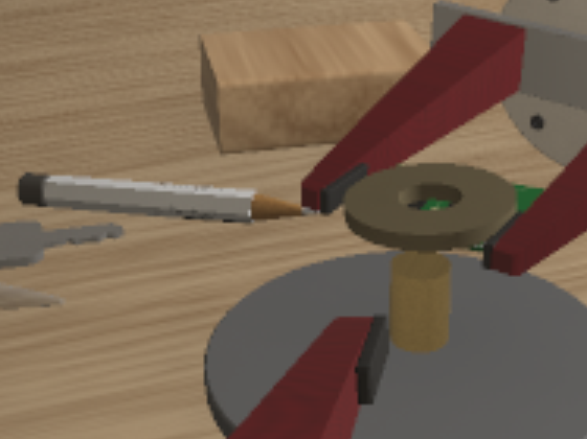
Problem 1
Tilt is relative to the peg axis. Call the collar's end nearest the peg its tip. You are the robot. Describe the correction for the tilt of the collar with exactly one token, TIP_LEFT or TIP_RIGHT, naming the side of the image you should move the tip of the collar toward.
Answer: TIP_LEFT
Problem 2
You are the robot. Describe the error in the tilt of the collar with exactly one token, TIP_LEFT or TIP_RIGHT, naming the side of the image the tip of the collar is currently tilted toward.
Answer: TIP_RIGHT
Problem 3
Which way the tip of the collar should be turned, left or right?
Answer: It should be turned to the left.
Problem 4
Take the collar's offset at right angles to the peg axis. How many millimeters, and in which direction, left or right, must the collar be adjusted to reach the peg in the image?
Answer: 2.1 mm, left
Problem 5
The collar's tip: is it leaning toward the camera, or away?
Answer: toward
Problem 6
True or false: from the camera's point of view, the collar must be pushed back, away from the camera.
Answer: False
